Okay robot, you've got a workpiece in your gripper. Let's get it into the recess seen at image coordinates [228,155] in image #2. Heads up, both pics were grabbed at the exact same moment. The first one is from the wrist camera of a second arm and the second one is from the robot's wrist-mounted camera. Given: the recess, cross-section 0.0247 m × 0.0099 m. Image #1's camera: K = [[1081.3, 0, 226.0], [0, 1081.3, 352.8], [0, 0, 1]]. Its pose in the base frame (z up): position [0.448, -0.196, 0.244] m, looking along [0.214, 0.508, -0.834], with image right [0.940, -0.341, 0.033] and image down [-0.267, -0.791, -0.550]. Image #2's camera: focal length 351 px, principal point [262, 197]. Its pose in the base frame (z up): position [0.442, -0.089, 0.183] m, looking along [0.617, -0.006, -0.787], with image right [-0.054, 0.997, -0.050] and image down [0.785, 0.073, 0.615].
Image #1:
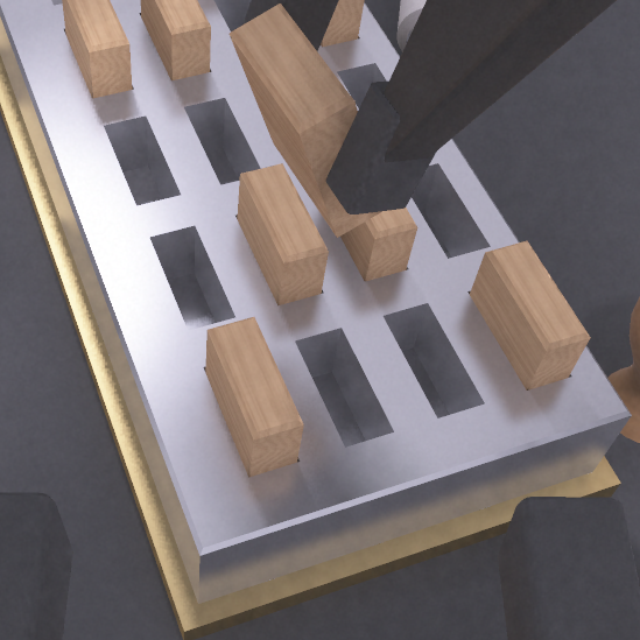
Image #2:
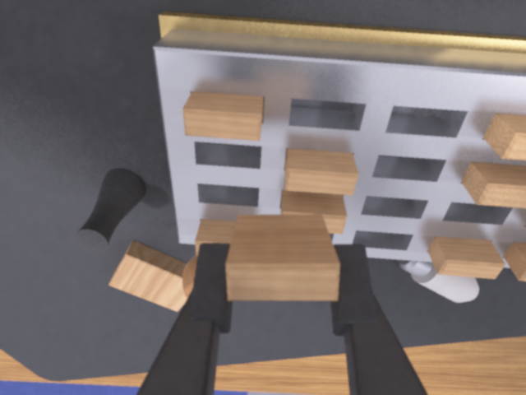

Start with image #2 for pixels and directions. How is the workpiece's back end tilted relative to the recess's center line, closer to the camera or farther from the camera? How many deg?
closer, 19°

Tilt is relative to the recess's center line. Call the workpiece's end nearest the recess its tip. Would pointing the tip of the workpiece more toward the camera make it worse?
No

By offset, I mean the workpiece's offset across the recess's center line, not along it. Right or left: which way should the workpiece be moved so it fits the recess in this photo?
left

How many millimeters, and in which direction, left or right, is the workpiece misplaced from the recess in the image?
20 mm, right

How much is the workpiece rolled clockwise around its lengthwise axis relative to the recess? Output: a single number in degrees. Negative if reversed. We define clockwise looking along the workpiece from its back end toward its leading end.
-5

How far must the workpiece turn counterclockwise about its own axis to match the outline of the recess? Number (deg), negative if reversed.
-5

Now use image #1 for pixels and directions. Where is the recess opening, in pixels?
[343, 385]

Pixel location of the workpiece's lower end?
[328, 178]

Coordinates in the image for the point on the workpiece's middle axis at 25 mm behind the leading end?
[295, 83]

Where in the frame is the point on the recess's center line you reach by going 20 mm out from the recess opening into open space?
[357, 324]

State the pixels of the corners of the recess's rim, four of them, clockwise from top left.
[294, 341], [341, 327], [394, 432], [345, 447]

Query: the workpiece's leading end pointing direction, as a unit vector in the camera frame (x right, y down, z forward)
[0.28, 0.43, 0.86]

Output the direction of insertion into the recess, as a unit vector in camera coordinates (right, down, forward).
[-0.03, 0.55, 0.83]

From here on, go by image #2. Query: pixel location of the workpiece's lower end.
[279, 227]

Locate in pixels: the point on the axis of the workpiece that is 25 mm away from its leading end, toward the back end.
[282, 272]

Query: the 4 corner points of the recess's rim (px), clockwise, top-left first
[194, 141], [261, 146], [260, 169], [195, 164]

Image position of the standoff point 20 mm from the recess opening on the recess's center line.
[220, 187]

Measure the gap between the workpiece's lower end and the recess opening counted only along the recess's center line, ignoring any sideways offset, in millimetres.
36 mm

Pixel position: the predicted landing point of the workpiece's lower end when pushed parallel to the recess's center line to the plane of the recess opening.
[281, 161]

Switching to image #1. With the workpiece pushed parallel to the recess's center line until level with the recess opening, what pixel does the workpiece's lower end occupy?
[308, 303]

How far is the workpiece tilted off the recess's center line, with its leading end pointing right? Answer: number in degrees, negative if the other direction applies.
16

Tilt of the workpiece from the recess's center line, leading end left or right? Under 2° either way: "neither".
right
